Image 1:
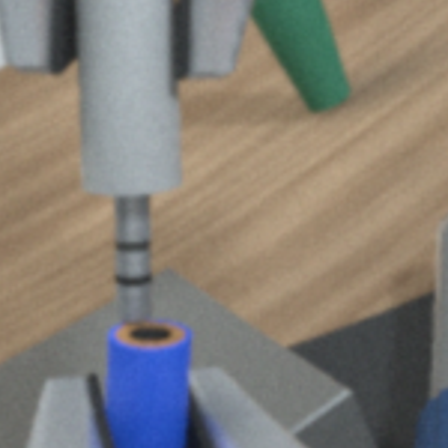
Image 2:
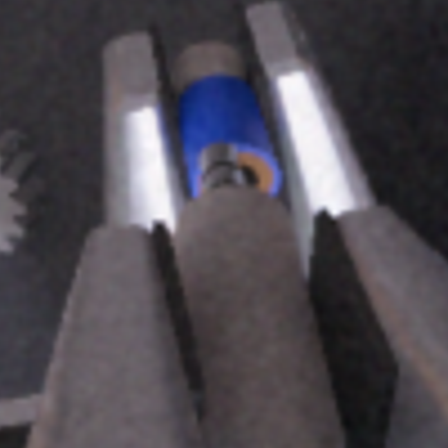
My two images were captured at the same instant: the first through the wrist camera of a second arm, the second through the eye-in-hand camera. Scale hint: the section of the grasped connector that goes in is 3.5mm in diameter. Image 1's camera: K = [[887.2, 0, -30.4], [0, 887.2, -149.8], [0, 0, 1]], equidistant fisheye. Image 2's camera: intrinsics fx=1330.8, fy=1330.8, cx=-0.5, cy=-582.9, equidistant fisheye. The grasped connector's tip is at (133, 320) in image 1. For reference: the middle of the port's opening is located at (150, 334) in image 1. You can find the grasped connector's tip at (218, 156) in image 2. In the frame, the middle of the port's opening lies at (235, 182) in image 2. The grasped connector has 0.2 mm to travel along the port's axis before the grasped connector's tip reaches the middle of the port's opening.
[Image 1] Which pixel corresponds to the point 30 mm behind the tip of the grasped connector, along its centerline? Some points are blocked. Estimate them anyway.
(126, 20)

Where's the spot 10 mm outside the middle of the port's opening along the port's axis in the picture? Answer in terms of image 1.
(154, 236)

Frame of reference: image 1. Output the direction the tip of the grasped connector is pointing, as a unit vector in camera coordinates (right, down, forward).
[0.04, 0.98, -0.19]

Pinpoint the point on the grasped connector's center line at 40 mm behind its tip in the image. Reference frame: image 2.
(263, 437)

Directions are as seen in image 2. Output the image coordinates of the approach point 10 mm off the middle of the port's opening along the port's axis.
(250, 240)

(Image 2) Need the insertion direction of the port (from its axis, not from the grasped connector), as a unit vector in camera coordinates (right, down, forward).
[0.04, 0.04, 1.00]

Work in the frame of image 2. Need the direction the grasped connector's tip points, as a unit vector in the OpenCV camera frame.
[0.08, 0.06, 0.99]

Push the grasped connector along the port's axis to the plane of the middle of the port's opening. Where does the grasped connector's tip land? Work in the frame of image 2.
(218, 155)

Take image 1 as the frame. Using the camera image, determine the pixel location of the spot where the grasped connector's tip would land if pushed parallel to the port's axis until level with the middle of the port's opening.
(133, 322)

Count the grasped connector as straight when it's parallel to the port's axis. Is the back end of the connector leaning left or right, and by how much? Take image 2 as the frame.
Left, 2.0°

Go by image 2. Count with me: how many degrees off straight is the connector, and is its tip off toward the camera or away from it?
2.1 degrees, away from the camera.

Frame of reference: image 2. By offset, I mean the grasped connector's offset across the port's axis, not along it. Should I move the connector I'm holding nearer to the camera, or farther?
I should move it farther.
